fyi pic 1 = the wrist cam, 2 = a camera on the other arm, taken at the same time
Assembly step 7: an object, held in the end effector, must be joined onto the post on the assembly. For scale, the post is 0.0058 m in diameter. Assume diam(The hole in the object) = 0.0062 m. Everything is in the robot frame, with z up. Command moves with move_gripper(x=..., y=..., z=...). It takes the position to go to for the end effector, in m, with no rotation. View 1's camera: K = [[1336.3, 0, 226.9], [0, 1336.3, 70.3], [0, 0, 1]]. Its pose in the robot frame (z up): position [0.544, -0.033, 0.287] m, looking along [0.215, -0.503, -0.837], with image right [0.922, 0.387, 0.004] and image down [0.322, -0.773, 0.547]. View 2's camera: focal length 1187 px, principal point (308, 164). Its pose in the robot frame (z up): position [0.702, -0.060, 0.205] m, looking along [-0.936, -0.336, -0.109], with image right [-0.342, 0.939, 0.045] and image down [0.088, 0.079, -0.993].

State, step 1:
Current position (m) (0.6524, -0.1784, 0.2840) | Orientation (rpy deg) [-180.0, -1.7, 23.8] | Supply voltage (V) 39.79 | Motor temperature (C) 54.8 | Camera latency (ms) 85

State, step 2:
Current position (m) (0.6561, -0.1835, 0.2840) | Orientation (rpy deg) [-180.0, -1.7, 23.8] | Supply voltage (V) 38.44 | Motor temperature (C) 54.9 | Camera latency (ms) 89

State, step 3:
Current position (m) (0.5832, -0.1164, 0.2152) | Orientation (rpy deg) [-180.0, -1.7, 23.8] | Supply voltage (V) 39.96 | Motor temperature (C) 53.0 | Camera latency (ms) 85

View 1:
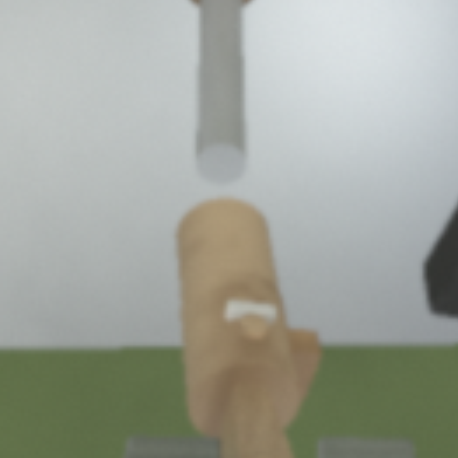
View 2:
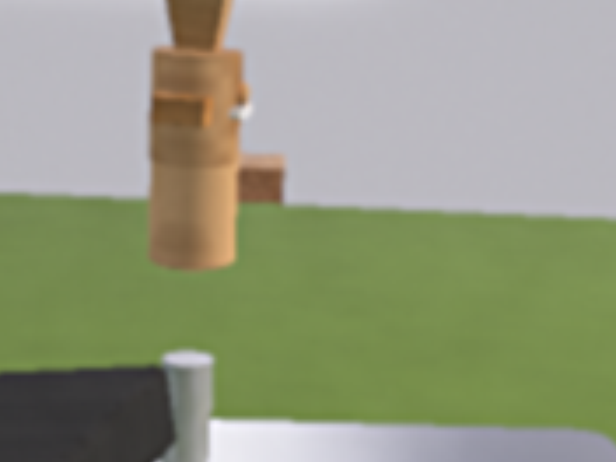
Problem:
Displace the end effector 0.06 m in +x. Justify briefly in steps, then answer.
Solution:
Now at (0.5832, -0.1164, 0.2152)
Move by (0.0600, 0.0000, 0.0000)
x: 0.5832 + 0.0600 = 0.6432
y: -0.1164 + 0.0000 = -0.1164
z: 0.2152 + 0.0000 = 0.2152
Answer: move_gripper(x=0.6432, y=-0.1164, z=0.2152)
